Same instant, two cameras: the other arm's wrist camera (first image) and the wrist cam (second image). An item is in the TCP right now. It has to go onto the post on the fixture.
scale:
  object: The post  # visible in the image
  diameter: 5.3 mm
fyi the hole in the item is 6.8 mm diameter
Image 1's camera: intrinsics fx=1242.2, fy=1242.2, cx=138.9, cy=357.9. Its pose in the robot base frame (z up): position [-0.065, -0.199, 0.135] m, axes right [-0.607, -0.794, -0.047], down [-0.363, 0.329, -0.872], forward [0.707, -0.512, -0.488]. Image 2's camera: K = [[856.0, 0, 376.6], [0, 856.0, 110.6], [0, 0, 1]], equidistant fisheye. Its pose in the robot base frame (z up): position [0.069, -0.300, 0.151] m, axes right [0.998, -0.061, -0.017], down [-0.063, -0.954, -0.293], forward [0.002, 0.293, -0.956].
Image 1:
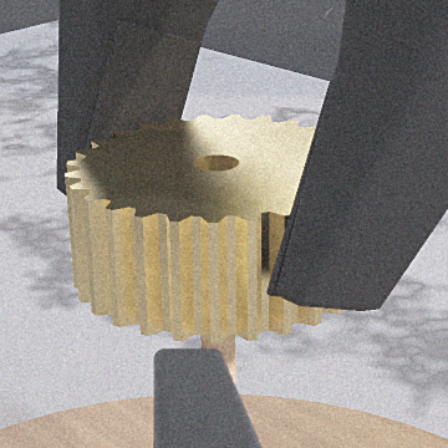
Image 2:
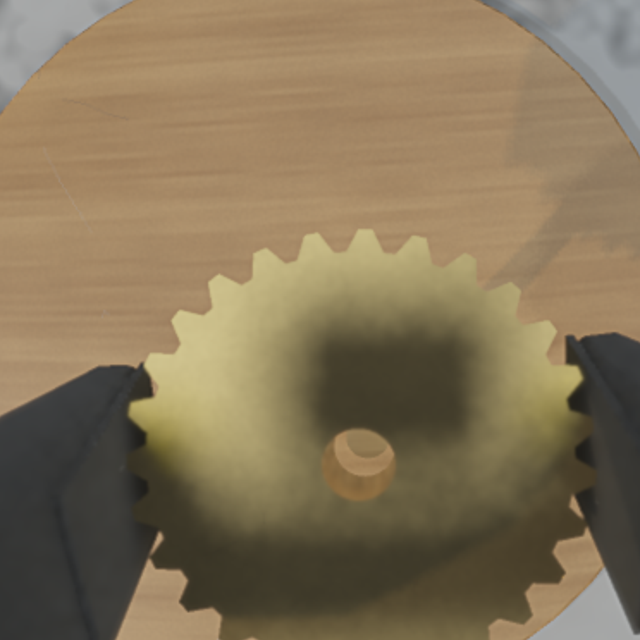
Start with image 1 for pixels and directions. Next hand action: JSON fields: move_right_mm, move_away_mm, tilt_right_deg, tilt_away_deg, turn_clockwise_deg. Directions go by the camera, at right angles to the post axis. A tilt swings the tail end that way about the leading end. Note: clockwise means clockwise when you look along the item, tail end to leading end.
{"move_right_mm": -0.2, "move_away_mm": -0.1, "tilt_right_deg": 0, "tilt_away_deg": 0, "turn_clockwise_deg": 0}
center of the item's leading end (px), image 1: (218, 273)
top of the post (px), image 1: (218, 335)
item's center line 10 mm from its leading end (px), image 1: (217, 212)
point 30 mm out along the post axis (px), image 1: (214, 153)
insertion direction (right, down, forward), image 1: [0.05, 0.87, 0.49]
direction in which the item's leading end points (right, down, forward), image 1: [0.05, 0.87, 0.49]
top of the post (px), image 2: (367, 437)
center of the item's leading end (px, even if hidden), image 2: (364, 446)
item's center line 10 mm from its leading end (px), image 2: (361, 456)
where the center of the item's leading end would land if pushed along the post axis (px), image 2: (367, 438)
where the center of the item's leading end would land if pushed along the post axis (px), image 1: (219, 335)
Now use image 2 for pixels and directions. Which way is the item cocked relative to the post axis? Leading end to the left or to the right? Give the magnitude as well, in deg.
0°
